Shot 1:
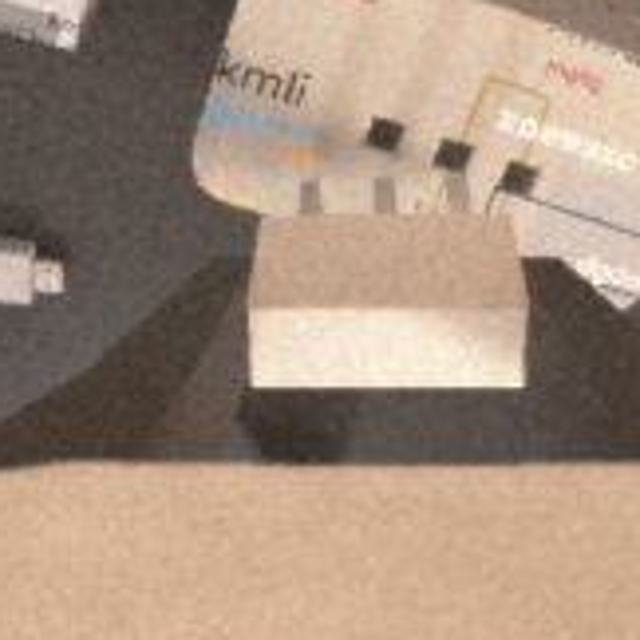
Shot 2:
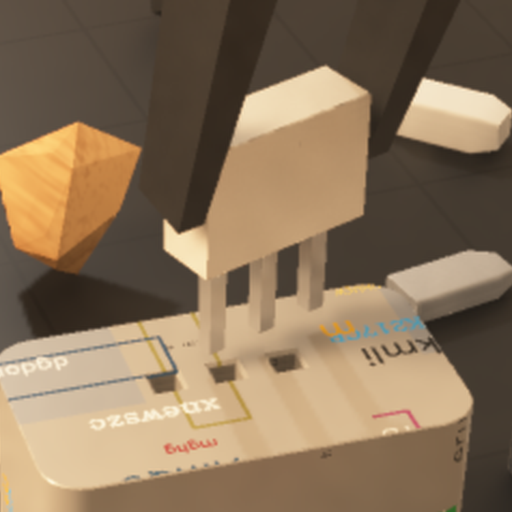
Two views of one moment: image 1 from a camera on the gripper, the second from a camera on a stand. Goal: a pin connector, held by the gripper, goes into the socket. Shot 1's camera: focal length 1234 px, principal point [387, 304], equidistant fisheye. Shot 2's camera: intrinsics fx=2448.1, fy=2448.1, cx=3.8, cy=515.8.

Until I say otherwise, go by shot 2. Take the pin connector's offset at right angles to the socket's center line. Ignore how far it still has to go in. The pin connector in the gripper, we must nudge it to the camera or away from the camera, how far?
To the camera, 10.1 mm.
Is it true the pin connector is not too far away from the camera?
No
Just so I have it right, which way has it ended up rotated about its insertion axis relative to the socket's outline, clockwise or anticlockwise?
Anticlockwise
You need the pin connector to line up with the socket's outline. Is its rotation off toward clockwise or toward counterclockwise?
It's off toward counterclockwise.
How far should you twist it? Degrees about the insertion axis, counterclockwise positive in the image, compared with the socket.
-19
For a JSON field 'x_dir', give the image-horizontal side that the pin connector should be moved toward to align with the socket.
left
